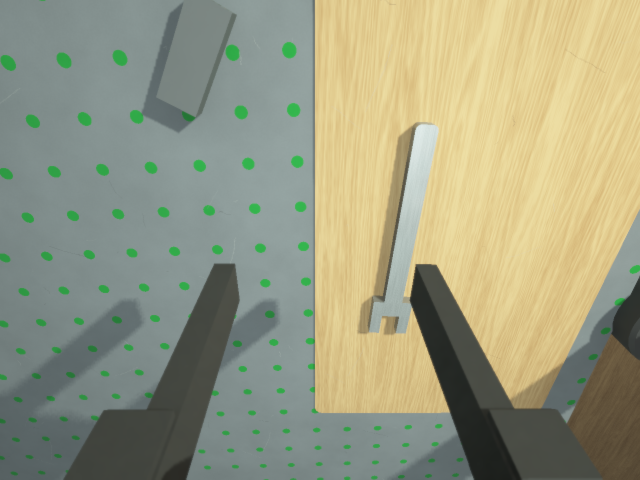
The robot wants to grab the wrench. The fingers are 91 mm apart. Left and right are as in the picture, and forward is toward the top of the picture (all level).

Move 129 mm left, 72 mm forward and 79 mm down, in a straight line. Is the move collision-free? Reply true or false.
false

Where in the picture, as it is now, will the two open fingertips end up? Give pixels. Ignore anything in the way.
(39, 110) and (187, 112)

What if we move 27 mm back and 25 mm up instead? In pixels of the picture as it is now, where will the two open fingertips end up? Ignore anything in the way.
(234, 354) and (416, 354)

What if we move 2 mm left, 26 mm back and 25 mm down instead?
(247, 292) and (394, 292)

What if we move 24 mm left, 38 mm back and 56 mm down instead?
(226, 278) and (353, 278)

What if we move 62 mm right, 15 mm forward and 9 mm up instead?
(360, 266) and (548, 266)

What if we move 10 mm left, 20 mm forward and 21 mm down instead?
(223, 229) and (389, 229)

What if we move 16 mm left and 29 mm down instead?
(219, 253) and (373, 253)

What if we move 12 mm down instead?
(242, 268) and (407, 269)
